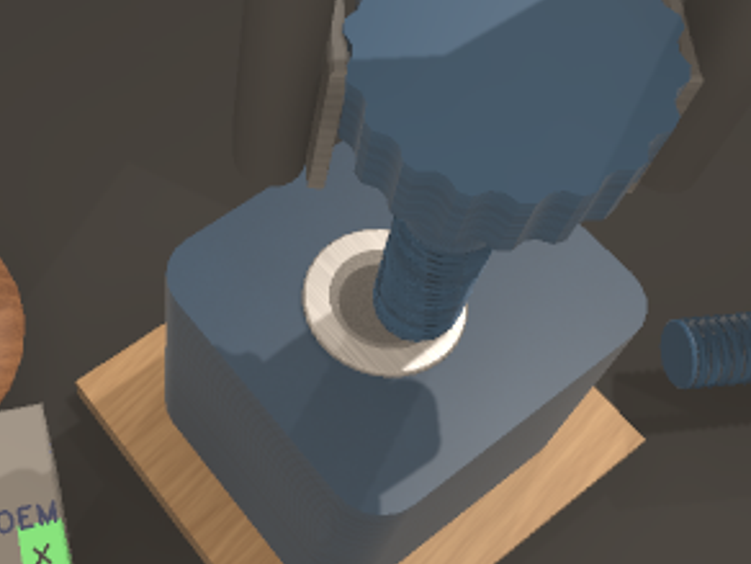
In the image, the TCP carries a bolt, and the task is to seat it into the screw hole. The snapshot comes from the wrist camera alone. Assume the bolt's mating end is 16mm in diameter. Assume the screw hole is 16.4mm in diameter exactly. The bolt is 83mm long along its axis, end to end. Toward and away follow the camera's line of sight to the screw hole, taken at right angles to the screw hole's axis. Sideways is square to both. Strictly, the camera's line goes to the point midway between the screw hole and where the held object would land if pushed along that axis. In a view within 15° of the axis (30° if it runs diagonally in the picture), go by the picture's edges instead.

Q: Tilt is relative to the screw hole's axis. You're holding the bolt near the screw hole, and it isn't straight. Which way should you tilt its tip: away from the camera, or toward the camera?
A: toward

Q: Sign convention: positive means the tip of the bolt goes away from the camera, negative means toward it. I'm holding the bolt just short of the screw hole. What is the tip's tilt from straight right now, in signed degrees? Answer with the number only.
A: 9

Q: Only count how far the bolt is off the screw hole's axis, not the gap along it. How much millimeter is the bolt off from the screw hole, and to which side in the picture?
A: 5.2 mm to the right

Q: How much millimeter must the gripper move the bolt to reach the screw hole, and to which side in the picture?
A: 5.2 mm to the left
